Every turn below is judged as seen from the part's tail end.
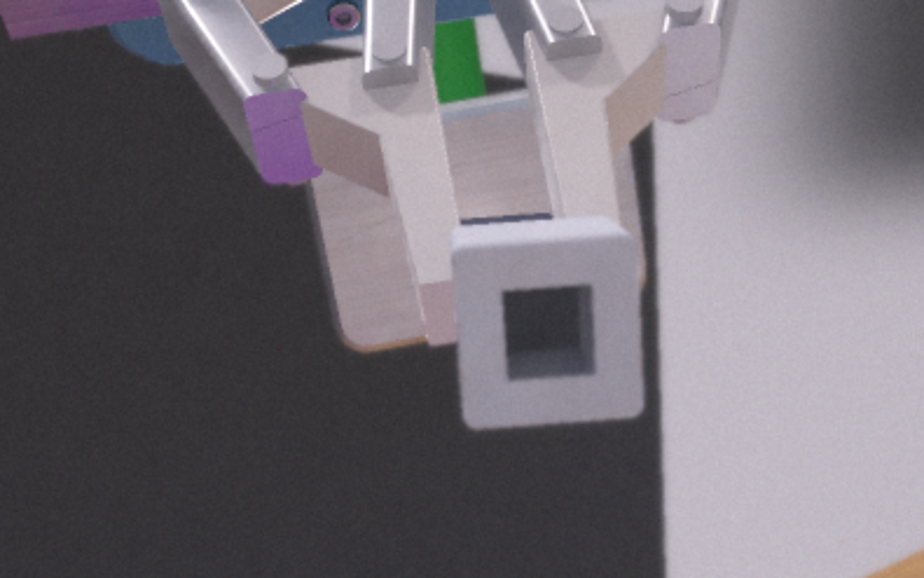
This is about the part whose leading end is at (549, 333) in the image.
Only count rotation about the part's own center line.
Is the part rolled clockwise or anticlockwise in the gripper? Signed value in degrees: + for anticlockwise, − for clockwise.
5
